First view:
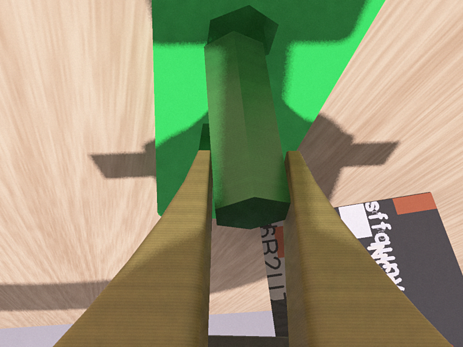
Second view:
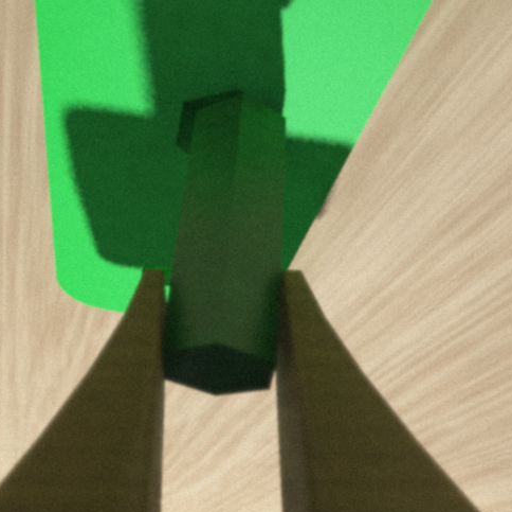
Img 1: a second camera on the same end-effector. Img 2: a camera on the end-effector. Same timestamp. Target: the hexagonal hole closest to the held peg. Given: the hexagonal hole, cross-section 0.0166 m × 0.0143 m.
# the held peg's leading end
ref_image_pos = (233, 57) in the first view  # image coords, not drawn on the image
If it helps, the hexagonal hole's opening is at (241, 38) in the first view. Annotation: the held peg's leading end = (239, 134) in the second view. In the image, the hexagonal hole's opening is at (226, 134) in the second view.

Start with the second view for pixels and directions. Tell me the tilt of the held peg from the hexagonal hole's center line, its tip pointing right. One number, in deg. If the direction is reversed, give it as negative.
-1

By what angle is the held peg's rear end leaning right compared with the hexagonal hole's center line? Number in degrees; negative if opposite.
1

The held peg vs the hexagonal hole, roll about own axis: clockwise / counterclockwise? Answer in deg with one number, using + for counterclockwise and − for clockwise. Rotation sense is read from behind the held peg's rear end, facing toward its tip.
10

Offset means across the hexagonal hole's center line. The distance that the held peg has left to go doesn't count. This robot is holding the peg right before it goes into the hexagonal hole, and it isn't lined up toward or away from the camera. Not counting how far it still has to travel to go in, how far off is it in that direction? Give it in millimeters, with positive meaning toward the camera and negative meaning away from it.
+3 mm

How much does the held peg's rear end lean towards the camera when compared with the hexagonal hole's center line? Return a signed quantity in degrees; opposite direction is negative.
-1
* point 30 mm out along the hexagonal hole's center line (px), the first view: (260, 159)
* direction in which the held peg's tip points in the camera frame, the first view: [-0.08, -0.87, 0.48]
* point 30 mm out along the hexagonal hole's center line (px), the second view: (203, 306)
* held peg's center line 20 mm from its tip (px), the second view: (228, 248)
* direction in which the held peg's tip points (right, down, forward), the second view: [0.11, -0.86, 0.50]
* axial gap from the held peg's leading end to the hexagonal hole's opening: 3 mm
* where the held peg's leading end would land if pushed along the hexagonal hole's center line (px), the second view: (241, 121)
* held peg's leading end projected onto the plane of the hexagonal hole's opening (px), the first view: (232, 48)
